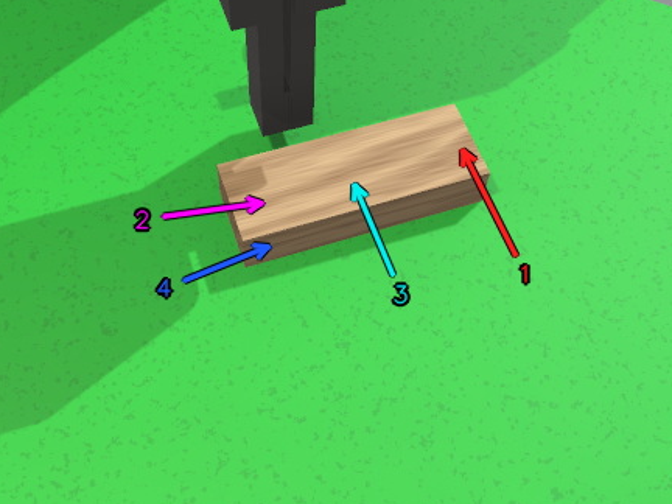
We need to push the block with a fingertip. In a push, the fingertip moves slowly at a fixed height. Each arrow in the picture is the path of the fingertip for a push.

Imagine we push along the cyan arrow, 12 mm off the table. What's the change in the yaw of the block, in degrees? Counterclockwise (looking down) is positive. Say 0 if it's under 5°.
0
